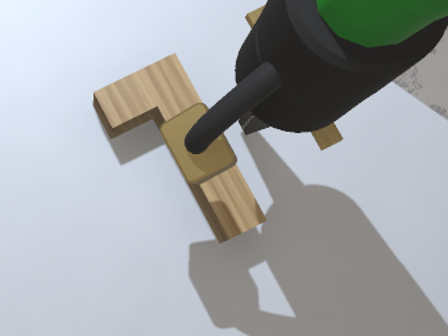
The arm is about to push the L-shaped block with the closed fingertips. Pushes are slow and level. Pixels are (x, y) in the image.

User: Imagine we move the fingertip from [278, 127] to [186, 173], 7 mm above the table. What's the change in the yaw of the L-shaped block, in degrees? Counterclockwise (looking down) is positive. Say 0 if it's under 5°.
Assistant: -23
